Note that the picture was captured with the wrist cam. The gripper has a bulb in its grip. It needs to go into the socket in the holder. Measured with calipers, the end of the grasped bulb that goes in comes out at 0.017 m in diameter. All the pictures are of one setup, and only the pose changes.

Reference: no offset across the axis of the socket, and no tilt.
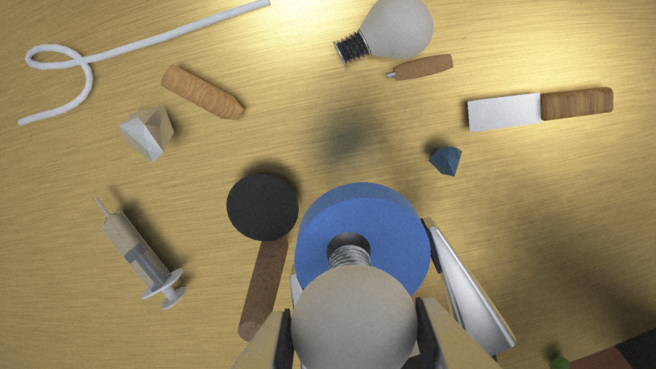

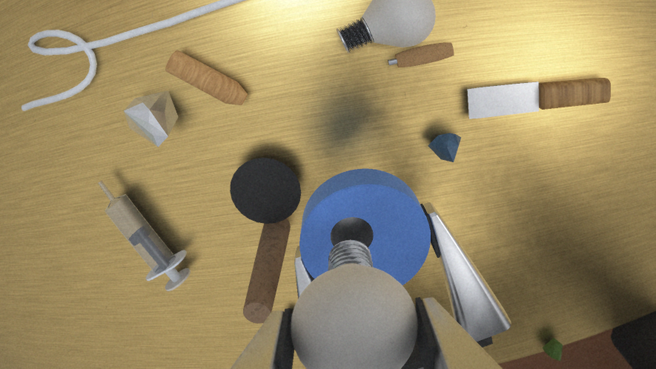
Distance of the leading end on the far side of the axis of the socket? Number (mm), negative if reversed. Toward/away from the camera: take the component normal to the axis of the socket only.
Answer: -0.6
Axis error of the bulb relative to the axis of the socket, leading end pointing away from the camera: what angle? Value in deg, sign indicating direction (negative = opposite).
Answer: -1
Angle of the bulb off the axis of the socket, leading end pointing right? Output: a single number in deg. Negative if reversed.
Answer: 0
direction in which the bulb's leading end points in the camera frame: [0.07, -0.36, 0.93]
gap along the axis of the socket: 17.1 mm

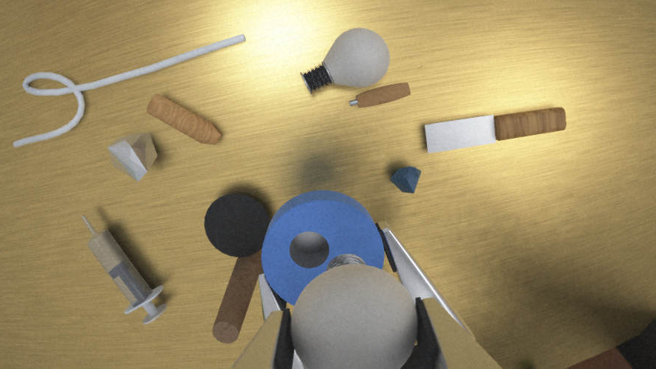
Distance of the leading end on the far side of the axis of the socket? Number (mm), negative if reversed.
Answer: -0.5
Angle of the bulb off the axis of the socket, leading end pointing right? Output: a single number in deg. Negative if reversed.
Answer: 1
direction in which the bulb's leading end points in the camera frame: [0.05, -0.19, 0.98]
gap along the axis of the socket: 27.7 mm

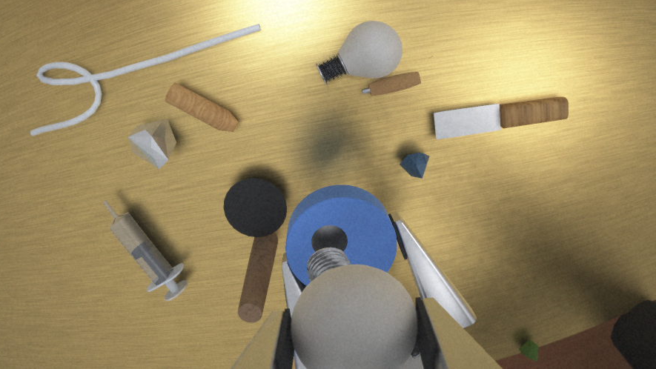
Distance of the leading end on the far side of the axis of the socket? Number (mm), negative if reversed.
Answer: -13.3
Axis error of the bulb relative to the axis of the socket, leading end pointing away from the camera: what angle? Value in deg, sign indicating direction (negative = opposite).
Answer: 0
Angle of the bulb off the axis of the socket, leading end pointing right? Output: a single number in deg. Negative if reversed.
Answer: -11
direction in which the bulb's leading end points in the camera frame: [-0.15, -0.27, 0.95]
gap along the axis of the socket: 45.4 mm

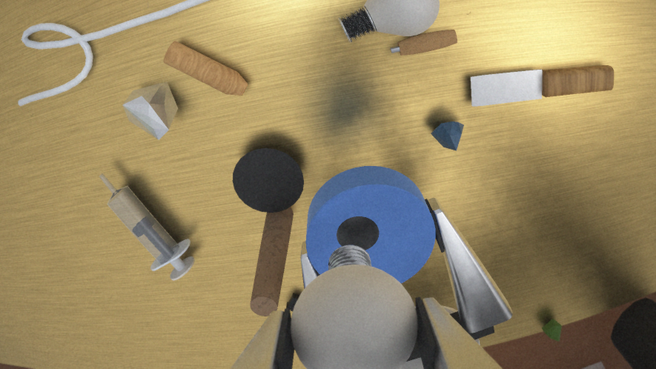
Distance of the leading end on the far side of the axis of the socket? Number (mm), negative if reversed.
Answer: 0.1
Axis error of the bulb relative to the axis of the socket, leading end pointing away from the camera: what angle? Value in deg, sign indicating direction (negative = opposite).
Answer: 7
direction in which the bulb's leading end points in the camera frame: [0.07, -0.30, 0.95]
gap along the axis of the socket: 18.7 mm
